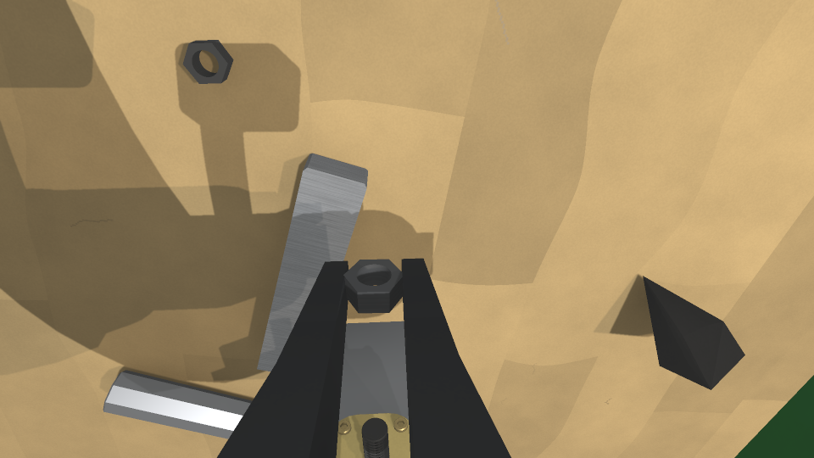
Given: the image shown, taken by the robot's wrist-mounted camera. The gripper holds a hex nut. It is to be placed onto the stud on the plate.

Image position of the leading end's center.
(374, 296)

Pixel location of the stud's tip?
(374, 428)

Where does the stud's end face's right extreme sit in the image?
(387, 427)

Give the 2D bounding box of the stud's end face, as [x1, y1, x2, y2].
[361, 417, 387, 441]

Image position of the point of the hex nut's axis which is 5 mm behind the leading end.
(374, 280)

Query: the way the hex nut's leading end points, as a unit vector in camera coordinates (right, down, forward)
[-0.02, 0.85, 0.52]

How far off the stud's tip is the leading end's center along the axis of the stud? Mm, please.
46 mm

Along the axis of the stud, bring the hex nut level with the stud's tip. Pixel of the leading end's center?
(382, 411)

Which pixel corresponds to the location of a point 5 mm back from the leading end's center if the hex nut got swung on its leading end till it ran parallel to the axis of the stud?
(373, 280)

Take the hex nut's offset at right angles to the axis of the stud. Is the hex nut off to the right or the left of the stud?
It's off to the right.

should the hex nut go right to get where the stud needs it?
no

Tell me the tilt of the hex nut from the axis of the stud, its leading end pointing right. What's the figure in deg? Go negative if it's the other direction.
-2

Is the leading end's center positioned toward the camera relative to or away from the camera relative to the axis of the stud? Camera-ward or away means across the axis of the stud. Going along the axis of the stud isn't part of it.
away
